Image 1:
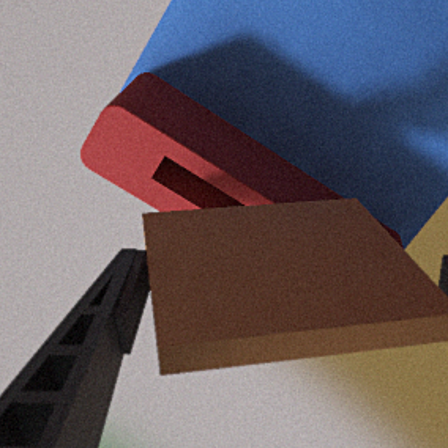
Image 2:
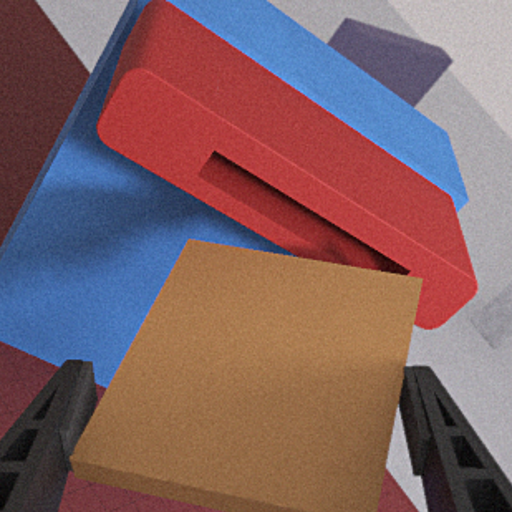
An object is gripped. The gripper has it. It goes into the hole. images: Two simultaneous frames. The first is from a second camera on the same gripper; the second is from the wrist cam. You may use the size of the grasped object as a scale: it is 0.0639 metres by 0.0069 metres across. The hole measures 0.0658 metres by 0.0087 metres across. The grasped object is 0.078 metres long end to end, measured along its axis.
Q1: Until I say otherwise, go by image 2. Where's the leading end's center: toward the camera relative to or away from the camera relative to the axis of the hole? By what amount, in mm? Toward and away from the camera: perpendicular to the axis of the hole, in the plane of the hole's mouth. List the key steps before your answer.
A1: Image 2: leading end at (302, 267), hole at (309, 225)
Image 1: leading end at (252, 216), hole at (250, 223)
Let g be the gap along the axis, d the offset away from image 2's camera, and s the offset to the right in image 2
s ≈ -2.3 mm
In image 2 it looks 10.9 mm out along the axis: 0.55 g + 0.84 d + 0.01 s = 10.9
In image 1 it looks -2.4 mm out along the axis: 0.4 g - 0.88 d + 0.27 s = -2.4
Solving: g = 9.9 mm, d = 6.5 mm
=> 6.5 mm away

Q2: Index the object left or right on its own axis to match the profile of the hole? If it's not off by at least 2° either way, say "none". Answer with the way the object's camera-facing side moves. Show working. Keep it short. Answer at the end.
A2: Across its leading end, its midline runs from (189, 248) to (421, 288)
Matched to the hole, that would run from (204, 196) to (392, 333)
So it's rolled about 33° left
=> Right

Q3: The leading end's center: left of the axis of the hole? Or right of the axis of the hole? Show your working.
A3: Leading end at (302, 267), hole at (309, 225)
Gap along the axis ≈ 10.0 mm
Pushed straight in, it lands at (301, 246)
Its miss has a component of 8.3 px left
Scale that way ≈ 3.64 px/mm
Offset = 8.3 / 3.64 = 2.3 mm
=> Left

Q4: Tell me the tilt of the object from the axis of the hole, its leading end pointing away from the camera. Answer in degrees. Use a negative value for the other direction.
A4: -1
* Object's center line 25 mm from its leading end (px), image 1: (268, 247)
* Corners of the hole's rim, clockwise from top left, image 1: (164, 155), (343, 266), (328, 286), (150, 178)
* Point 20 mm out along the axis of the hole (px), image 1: (244, 250)
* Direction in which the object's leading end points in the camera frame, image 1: [-0.25, -0.42, 0.87]
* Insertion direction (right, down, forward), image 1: [0.00, -0.46, 0.89]
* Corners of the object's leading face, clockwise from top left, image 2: (188, 238), (423, 278), (419, 298), (190, 258)
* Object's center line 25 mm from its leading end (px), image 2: (280, 329)
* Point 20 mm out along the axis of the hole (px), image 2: (311, 270)
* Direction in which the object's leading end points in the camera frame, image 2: [0.25, -0.72, 0.65]
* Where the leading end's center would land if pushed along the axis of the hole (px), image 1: (255, 203)

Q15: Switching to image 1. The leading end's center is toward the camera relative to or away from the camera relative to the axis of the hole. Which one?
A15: Toward

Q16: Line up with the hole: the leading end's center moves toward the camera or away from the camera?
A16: Away

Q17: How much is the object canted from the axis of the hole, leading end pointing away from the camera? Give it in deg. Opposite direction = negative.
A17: 5

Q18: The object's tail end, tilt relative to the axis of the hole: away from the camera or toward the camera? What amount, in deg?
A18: 5° toward
